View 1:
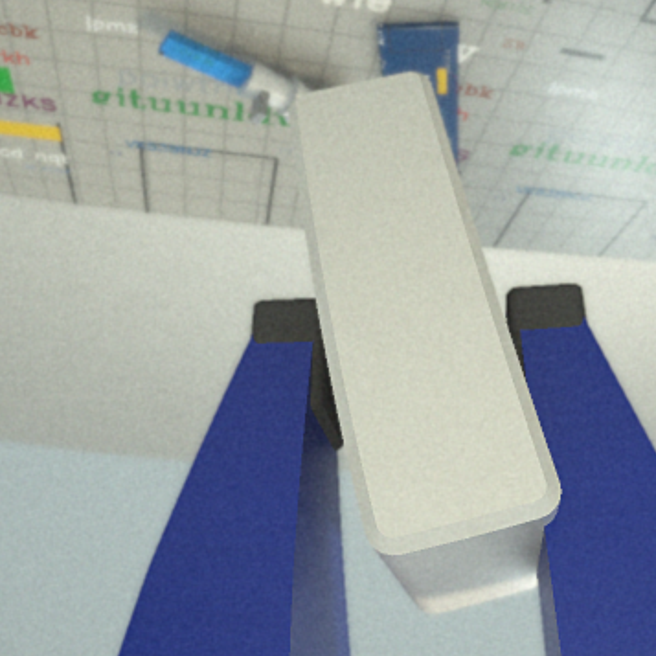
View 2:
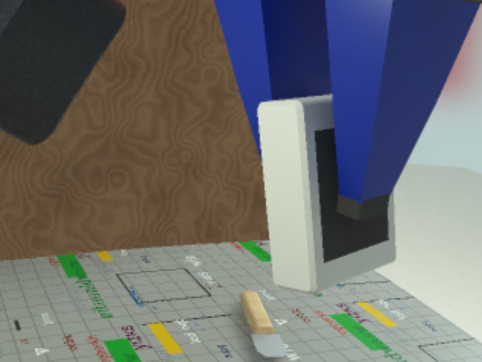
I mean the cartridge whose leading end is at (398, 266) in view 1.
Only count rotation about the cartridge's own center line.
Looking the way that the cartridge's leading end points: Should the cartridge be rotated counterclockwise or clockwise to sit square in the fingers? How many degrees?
Counterclockwise, 12°
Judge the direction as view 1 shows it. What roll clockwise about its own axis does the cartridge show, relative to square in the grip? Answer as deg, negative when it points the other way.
-12
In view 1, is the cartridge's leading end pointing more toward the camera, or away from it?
Toward
